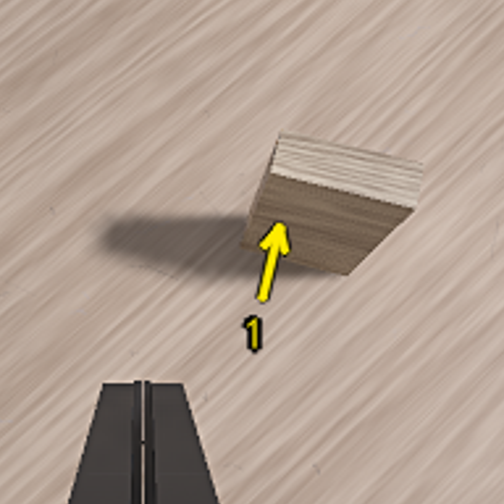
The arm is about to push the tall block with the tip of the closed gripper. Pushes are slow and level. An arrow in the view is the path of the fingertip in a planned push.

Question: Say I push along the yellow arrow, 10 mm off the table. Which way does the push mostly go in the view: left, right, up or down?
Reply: up

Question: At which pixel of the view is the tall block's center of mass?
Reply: (318, 212)

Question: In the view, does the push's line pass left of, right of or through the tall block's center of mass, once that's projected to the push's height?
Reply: Left of it

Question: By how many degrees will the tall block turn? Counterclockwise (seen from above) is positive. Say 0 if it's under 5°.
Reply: -31
